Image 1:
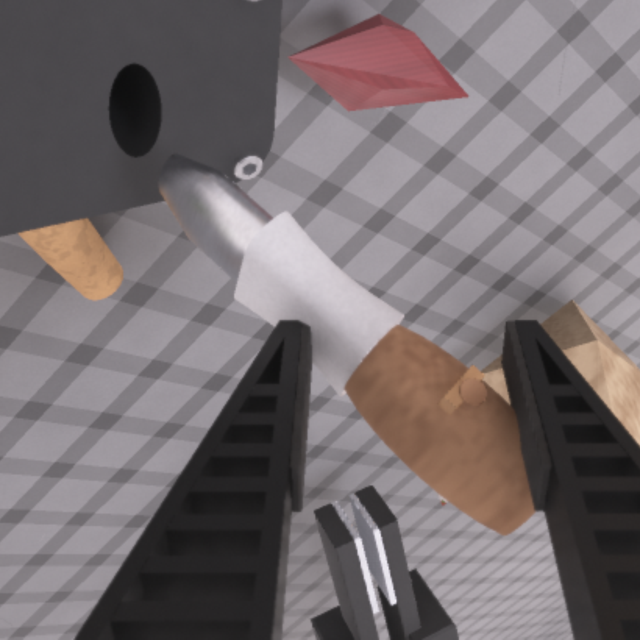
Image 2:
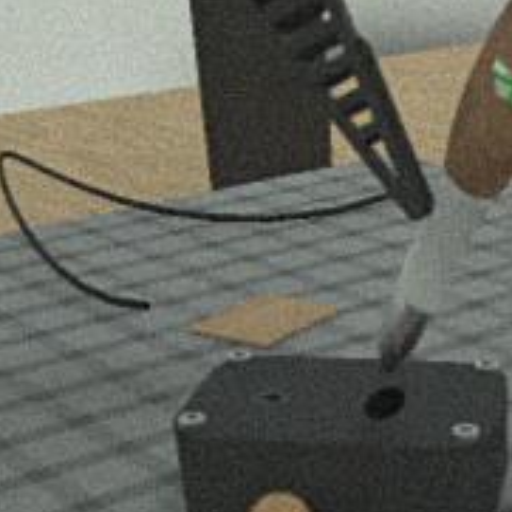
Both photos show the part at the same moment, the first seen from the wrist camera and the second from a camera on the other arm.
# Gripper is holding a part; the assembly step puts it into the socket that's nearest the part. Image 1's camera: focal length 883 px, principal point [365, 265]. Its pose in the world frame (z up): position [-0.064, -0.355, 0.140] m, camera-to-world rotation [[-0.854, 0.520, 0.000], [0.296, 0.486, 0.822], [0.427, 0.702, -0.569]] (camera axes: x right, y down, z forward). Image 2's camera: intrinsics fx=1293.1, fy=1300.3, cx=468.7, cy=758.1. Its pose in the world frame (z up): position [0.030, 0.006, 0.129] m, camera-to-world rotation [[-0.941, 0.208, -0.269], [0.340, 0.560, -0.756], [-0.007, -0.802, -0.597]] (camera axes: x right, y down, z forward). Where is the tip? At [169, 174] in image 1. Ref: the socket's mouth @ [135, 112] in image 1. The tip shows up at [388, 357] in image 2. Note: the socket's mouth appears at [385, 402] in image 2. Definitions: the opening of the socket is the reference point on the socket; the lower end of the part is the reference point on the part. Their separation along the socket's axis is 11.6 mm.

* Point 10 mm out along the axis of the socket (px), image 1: [153, 150]
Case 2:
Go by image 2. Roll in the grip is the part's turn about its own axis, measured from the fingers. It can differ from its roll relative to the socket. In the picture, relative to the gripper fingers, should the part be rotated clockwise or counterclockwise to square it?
It should be rotated counterclockwise.
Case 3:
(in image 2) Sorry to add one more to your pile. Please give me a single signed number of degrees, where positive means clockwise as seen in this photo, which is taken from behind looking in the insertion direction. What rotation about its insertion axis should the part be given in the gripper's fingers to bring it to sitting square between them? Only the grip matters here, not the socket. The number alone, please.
-19.6
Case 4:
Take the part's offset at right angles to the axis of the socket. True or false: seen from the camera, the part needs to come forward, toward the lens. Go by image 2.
False
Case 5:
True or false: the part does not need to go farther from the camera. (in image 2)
False
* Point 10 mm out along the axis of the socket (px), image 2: [382, 357]
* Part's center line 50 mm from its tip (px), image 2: [486, 146]
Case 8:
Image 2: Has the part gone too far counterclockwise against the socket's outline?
Yes
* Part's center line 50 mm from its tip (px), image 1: [397, 380]
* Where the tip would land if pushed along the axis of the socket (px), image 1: [149, 130]
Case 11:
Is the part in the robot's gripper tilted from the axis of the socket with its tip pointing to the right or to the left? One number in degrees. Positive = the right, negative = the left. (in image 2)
-22.9
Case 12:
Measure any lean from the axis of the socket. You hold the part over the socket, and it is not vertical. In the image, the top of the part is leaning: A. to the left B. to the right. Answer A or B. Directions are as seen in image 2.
B
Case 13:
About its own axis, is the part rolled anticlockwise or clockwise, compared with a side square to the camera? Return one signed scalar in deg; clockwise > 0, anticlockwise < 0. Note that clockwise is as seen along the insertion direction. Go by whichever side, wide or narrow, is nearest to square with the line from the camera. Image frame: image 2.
-4.7
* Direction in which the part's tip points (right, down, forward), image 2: [-0.40, 0.54, 0.74]
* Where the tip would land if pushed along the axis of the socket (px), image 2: [390, 410]
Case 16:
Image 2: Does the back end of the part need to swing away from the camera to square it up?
Yes
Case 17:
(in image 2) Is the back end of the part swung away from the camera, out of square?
No
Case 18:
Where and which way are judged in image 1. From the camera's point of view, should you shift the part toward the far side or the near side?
The near side
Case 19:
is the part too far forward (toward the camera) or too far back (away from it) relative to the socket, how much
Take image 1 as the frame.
too far back, 5 mm
